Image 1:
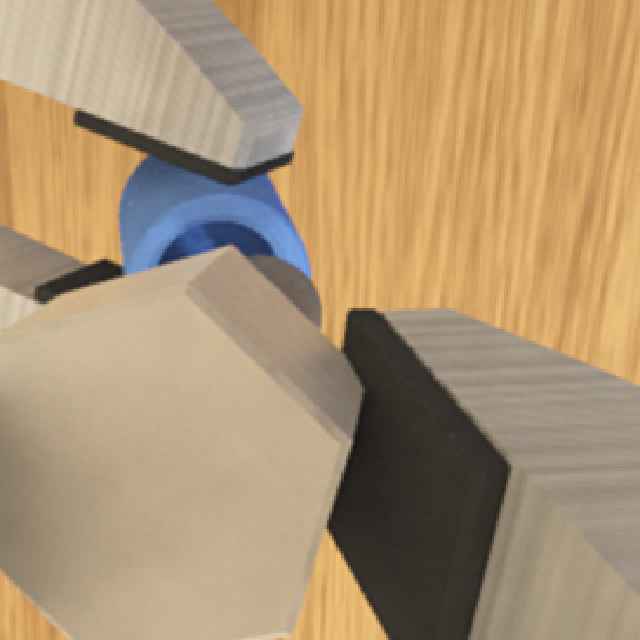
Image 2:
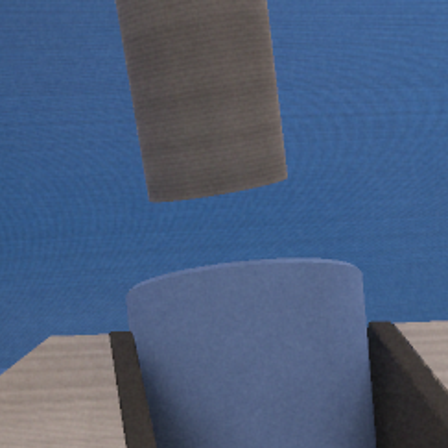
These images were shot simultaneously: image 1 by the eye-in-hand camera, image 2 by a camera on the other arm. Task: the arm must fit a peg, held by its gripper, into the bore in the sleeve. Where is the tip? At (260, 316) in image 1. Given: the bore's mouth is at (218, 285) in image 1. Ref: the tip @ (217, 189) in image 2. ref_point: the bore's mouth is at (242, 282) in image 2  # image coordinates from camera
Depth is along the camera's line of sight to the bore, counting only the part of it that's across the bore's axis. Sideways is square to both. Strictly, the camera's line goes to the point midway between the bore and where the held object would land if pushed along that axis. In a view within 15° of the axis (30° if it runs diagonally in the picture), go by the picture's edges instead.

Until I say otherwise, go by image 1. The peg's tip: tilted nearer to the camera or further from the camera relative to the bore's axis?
Further

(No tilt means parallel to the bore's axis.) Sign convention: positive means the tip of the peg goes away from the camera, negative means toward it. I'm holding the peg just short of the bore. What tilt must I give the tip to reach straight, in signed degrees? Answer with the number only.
-16

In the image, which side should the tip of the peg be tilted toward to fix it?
Left

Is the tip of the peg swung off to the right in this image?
Yes.
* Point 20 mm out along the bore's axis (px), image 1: (242, 365)
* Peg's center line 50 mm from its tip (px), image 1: (148, 475)
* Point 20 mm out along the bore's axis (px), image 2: (222, 43)
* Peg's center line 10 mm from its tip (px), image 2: (200, 66)
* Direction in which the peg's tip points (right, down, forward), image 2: [0.17, 0.93, 0.33]
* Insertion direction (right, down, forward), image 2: [0.08, 1.00, 0.00]
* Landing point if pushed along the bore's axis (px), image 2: (226, 290)
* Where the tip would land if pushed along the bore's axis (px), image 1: (248, 284)
